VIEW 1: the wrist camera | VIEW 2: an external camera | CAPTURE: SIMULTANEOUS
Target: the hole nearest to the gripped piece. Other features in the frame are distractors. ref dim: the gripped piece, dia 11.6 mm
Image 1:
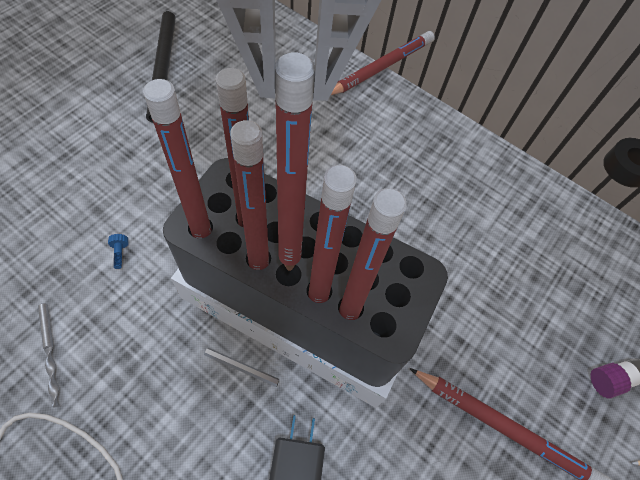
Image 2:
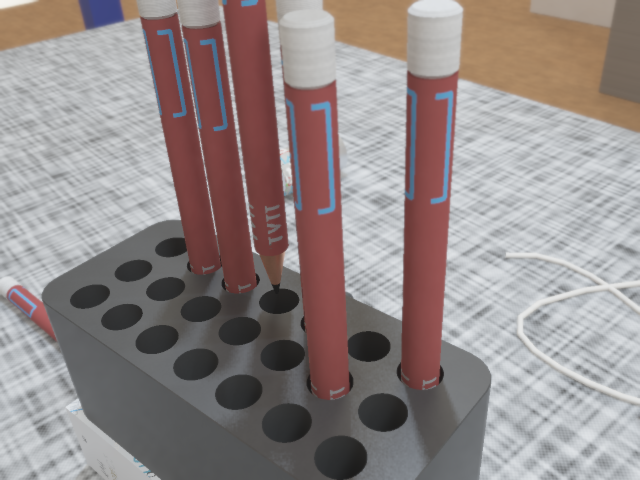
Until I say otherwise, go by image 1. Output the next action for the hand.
It's lined up and straight, so push it straight in.
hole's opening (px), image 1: [288, 274]
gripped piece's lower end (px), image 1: [289, 271]
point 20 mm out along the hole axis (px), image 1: [289, 258]
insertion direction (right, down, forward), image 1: [-0.07, 0.46, 0.88]
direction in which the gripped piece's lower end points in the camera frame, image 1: [-0.07, 0.47, 0.88]
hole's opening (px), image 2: [279, 300]
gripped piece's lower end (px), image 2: [276, 292]
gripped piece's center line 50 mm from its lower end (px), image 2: [262, 166]
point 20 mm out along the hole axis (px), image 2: [273, 254]
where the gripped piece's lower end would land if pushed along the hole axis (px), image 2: [277, 301]
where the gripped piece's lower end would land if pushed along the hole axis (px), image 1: [289, 274]
